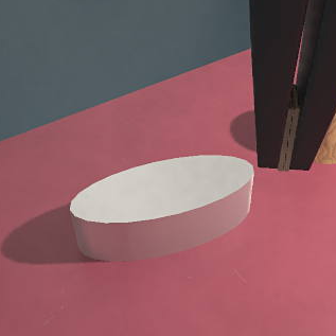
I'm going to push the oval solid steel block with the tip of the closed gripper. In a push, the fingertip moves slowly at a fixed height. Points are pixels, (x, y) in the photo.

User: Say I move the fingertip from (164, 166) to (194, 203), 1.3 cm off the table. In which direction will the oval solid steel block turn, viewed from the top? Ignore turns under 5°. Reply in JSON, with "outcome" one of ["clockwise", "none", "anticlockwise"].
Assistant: {"outcome": "clockwise"}
